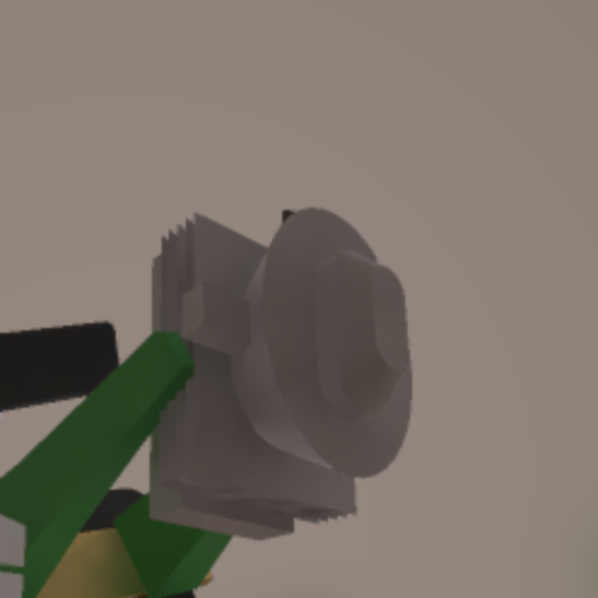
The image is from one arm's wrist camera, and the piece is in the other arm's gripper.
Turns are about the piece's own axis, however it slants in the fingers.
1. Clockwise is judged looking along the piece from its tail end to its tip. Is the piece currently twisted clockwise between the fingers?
no
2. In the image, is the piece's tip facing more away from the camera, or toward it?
toward
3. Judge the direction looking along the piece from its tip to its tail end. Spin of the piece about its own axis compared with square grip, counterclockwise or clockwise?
clockwise
